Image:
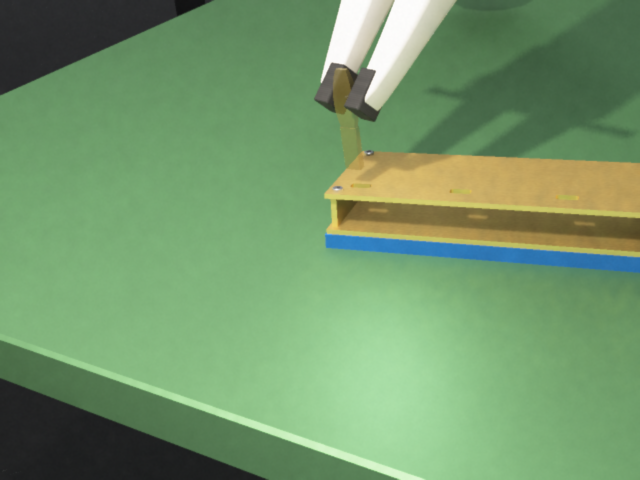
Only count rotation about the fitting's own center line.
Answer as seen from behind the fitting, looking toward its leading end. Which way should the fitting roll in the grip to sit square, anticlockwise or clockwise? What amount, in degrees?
Clockwise, 14°

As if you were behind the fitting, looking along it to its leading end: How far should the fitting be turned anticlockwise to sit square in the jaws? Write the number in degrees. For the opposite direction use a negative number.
-14

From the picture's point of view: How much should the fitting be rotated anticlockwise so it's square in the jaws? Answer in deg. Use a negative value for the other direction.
-14

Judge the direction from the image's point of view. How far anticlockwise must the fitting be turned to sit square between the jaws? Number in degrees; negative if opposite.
-14
